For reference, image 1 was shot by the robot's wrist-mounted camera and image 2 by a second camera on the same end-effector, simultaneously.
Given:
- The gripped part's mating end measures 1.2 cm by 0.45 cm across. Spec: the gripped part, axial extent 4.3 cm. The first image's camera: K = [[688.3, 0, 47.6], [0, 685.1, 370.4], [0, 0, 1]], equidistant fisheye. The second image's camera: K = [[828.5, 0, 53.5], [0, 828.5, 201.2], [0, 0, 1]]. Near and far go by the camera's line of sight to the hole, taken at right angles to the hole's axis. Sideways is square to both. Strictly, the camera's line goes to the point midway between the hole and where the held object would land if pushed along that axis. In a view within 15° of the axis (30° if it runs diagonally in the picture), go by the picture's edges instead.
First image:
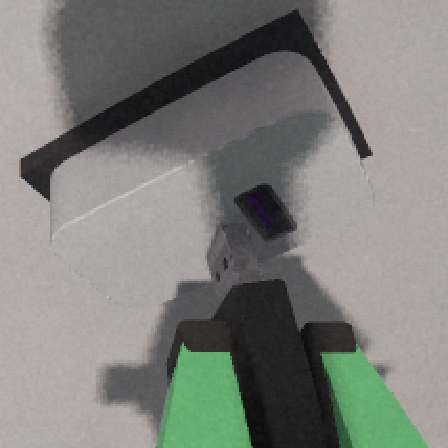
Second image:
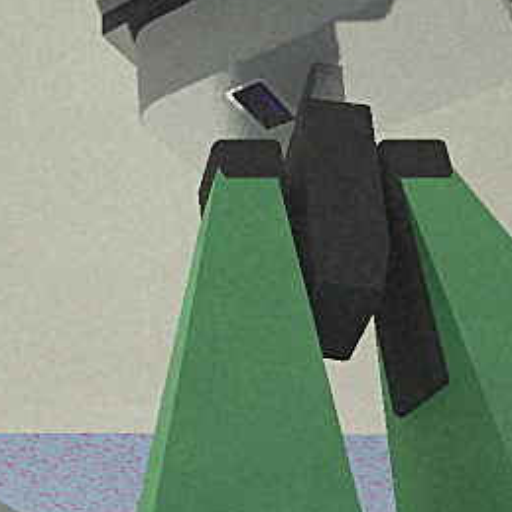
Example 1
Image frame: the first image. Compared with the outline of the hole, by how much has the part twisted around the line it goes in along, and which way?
Clockwise, 38.6°.

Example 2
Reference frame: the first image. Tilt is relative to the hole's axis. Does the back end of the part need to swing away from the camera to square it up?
No

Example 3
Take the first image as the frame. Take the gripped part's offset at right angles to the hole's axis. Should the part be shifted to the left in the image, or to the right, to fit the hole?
It should be shifted to the right.

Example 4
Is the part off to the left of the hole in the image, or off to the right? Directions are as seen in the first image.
It's off to the left.

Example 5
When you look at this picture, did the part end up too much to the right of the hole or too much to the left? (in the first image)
left

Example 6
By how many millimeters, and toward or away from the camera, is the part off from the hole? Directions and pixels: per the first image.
2.5 mm away from the camera.

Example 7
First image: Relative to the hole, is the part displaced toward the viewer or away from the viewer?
Away from the viewer

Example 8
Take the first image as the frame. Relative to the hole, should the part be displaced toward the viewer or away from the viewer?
Toward the viewer

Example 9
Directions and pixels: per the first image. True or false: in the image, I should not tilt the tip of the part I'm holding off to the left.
True
